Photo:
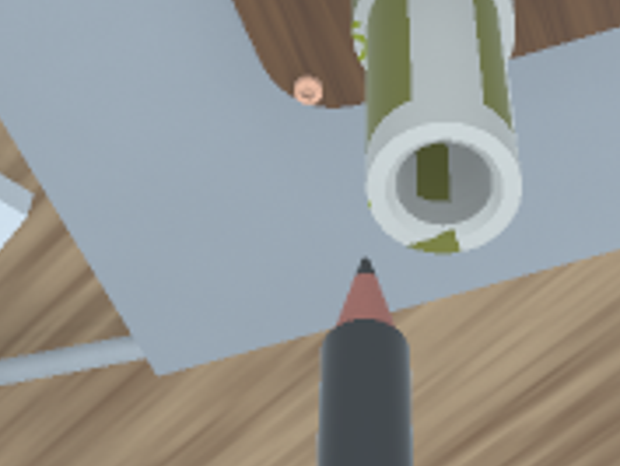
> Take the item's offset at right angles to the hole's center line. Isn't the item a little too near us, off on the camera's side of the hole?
No
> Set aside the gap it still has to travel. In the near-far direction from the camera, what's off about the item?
It's too far from the camera.
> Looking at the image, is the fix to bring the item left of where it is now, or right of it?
The fix is to bring it right.
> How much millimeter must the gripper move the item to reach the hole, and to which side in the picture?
10 mm to the right
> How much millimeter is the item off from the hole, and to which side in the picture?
10 mm to the left
